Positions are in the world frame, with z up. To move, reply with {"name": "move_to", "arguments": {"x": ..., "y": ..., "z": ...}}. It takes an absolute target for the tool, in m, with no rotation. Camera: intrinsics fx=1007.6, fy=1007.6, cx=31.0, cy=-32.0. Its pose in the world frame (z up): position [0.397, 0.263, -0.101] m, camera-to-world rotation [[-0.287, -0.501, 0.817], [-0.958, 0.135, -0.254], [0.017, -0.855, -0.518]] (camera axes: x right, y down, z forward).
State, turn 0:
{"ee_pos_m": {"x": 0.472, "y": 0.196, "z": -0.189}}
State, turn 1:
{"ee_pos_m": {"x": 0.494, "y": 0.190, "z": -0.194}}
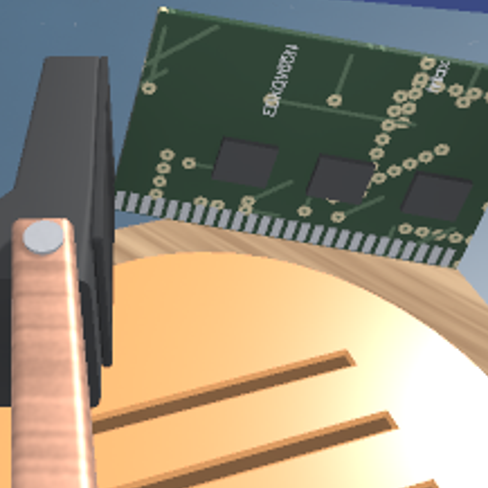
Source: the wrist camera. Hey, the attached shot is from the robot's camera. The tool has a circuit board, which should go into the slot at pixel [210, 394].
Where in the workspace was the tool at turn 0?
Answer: {"x": 0.472, "y": 0.196, "z": -0.189}
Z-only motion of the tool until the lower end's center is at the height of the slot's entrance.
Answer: {"name": "move_to", "arguments": {"x": 0.494, "y": 0.190, "z": -0.233}}
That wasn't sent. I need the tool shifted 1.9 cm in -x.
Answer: {"name": "move_to", "arguments": {"x": 0.475, "y": 0.190, "z": -0.194}}
